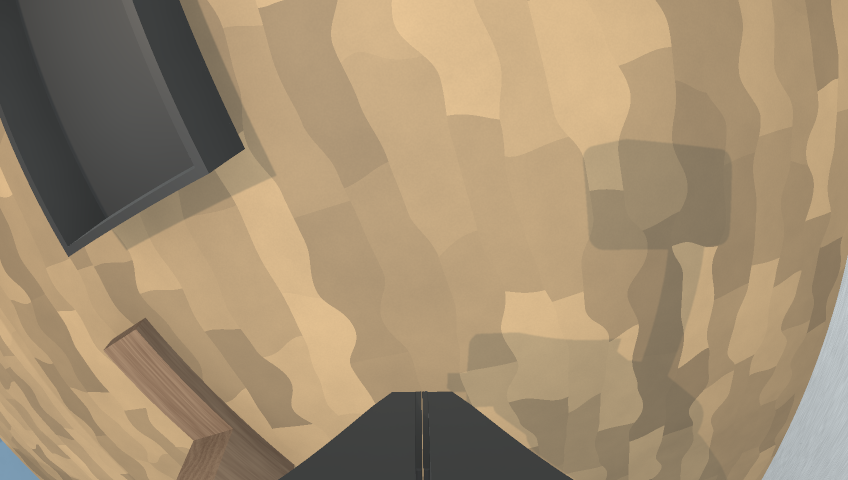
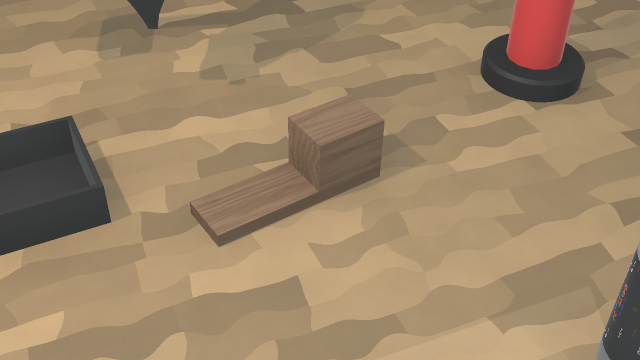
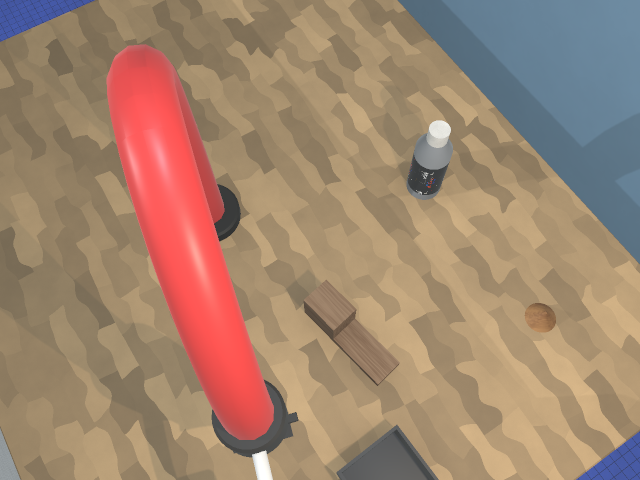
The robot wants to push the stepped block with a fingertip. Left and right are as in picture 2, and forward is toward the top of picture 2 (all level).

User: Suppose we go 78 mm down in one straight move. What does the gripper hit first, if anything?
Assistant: The table
